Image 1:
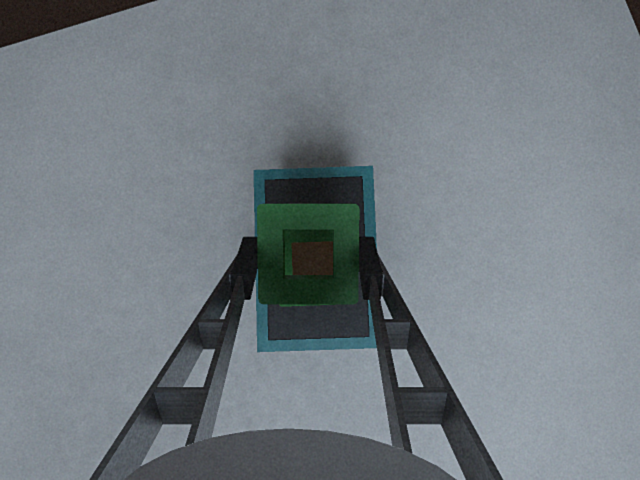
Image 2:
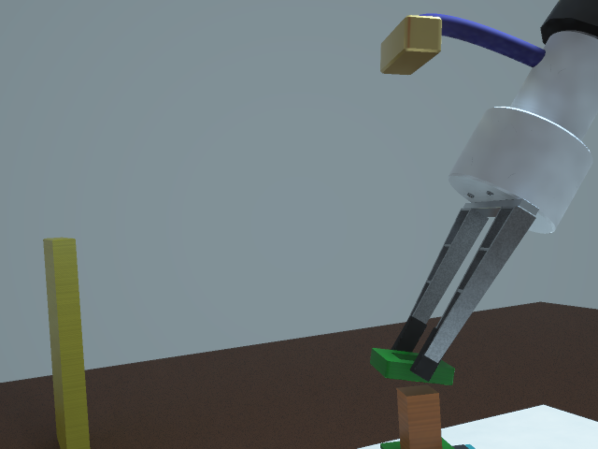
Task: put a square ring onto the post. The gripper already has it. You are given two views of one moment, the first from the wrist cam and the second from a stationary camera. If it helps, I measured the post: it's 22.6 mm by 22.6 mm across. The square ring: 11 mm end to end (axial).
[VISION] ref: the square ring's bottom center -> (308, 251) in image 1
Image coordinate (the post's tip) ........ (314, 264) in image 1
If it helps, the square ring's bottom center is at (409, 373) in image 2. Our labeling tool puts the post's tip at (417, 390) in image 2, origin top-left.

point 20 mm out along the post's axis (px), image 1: (313, 262)
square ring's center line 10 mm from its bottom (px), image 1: (308, 254)
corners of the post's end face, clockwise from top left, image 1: (291, 242), (335, 241), (337, 285), (292, 287)
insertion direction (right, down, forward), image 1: [0.01, 0.09, 1.00]
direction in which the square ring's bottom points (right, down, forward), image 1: [0.00, -0.11, 0.99]
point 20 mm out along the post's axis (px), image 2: (415, 361)
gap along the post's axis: 12.5 mm
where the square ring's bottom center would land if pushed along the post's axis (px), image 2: (410, 392)
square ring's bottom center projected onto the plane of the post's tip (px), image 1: (309, 253)
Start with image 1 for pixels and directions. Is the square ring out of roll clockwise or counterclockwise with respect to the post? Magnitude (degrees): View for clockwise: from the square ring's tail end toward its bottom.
clockwise, 2°
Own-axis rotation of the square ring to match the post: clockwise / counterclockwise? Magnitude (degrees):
counterclockwise, 2°
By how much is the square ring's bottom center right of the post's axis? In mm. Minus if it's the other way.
-2.4
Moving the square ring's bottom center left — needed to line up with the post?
no
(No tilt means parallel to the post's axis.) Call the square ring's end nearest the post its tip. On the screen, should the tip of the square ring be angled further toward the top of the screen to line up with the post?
No
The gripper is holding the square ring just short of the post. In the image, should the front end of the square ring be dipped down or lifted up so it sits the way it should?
down
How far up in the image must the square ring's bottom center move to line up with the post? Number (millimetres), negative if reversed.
-5.6
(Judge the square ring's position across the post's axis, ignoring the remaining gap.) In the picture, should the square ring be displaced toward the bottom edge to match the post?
Yes
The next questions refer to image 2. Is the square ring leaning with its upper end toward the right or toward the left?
Its upper end is leaning toward the right.
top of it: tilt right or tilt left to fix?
left
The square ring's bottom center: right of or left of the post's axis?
left
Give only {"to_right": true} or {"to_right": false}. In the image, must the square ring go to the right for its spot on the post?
{"to_right": true}
